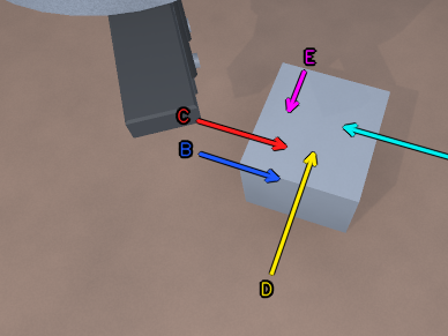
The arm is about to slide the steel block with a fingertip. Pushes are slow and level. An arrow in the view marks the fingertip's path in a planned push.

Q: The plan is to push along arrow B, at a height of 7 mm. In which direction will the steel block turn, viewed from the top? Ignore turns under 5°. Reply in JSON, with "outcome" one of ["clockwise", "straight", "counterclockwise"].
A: {"outcome": "counterclockwise"}
